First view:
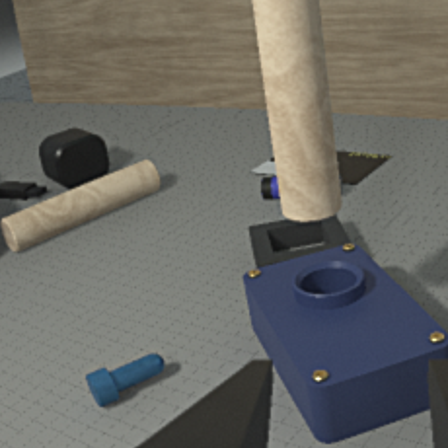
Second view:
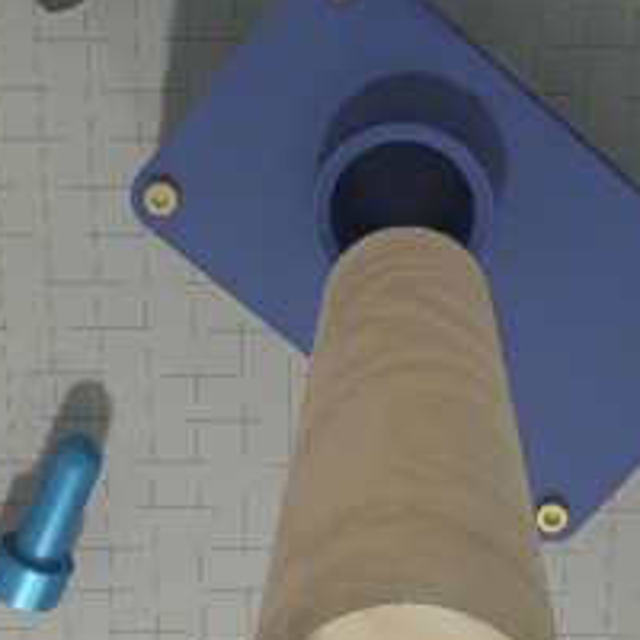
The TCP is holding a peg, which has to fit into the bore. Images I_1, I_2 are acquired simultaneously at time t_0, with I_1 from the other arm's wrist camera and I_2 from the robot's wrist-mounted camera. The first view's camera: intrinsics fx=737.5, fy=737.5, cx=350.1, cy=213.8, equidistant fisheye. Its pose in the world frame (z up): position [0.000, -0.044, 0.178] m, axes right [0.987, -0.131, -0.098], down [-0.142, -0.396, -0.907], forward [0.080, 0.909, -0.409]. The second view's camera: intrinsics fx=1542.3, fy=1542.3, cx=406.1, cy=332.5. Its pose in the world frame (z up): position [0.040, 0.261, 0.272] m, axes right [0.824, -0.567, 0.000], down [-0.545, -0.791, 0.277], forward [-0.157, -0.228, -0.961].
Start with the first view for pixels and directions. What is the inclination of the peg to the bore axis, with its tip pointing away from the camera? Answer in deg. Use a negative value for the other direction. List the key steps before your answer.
If it were straight, the peg would be seen about 66° from end-on
It's seen about 66° from end-on
Its rear end leans 66 - 66 = 0°
Answer: 0
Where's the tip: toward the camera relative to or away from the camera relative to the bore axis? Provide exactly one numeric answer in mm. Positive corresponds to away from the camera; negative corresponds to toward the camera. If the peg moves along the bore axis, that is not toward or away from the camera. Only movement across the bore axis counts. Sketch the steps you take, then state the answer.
Tip at [312, 210], bore at [327, 277]
Gap along the axis ≈ 32.8 mm
Pushed straight in, it lands at [322, 284]
Its miss has a component of 6.5 px toward the camera
Scale that way ≈ 1.2 px/mm
Offset = 6.5 / 1.2 = 5.4 mm
Answer: -5.4
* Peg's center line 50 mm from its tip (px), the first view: [296, 84]
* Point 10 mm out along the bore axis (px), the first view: [325, 255]
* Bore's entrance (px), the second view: [402, 215]
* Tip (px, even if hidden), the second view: [406, 306]
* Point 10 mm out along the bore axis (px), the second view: [402, 229]
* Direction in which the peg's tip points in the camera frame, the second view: [0.00, -0.28, 0.96]
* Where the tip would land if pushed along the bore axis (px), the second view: [406, 252]
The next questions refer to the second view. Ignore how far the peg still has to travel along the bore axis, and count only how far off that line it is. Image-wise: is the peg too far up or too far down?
Too far down
